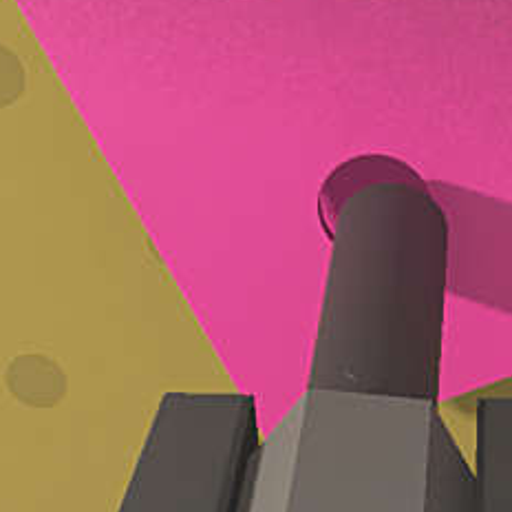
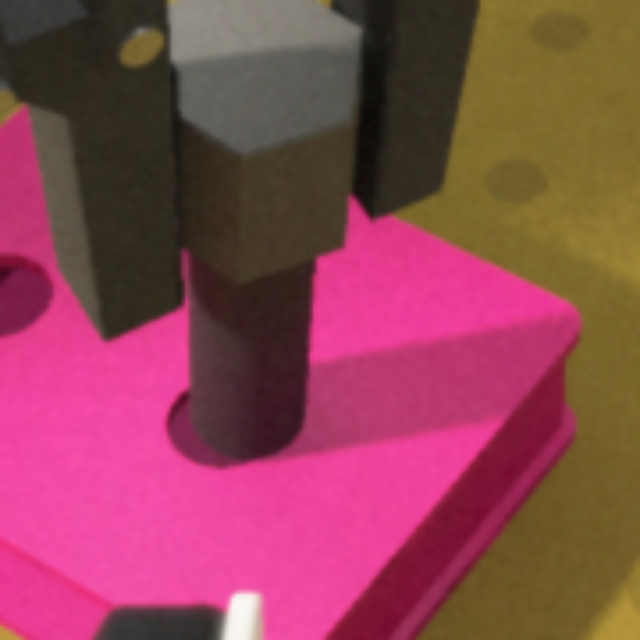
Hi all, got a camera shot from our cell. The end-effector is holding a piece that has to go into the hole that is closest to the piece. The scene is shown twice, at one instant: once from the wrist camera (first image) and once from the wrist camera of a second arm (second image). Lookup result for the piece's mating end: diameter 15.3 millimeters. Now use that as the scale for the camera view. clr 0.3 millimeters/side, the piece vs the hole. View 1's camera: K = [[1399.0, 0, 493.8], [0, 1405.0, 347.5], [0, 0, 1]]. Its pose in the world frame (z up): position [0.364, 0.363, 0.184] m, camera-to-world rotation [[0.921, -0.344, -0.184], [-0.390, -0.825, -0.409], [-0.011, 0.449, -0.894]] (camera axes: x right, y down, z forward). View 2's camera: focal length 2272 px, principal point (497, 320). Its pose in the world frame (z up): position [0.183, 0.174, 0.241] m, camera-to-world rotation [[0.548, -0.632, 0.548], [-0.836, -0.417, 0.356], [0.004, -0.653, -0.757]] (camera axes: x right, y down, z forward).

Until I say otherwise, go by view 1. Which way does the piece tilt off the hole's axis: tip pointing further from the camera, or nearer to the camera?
Nearer

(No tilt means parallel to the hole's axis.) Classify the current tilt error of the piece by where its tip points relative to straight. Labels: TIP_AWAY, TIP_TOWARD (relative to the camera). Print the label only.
TIP_TOWARD

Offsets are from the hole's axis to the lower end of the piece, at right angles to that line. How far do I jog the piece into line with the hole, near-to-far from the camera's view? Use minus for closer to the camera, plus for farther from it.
-1.4 mm

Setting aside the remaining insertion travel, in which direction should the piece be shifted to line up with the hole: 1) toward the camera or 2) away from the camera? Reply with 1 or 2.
1

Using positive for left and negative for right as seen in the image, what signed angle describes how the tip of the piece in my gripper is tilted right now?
3°

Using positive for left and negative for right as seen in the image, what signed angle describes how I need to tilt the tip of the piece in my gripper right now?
-3°

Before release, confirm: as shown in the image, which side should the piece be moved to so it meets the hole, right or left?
Left

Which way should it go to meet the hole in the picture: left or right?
Left

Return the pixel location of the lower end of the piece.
(392, 231)

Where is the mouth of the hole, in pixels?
(375, 209)

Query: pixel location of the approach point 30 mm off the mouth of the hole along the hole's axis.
(353, 300)

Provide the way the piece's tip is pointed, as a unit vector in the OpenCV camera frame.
[0.01, -0.60, 0.80]

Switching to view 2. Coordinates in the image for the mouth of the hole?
(225, 420)

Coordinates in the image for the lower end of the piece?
(248, 409)

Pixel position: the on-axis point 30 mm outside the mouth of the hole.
(204, 270)

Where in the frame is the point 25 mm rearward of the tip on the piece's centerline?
(250, 307)

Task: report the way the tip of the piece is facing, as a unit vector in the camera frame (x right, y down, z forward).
[-0.10, 0.53, 0.84]

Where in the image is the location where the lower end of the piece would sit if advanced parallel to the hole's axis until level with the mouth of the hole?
(249, 422)

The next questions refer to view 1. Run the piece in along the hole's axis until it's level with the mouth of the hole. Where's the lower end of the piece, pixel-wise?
(394, 223)

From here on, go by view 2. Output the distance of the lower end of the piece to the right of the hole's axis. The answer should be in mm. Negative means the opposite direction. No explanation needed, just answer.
3.1

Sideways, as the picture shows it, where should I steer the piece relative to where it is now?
Further left
